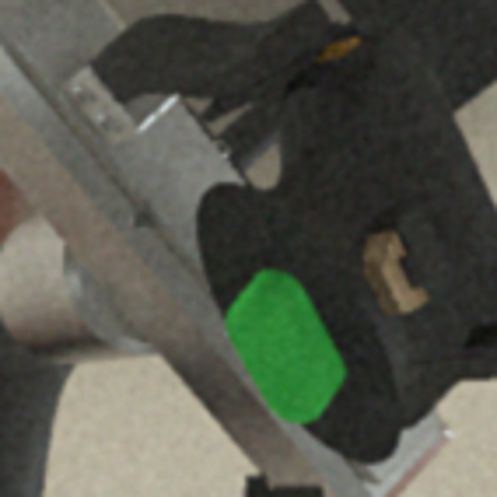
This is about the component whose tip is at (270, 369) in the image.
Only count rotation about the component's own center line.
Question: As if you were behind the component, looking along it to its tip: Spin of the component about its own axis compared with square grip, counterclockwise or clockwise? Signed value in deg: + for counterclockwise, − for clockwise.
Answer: 14
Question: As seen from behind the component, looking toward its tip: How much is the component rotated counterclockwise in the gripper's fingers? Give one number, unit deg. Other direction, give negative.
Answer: 14
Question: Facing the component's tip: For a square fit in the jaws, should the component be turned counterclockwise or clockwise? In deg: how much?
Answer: 14° counterclockwise
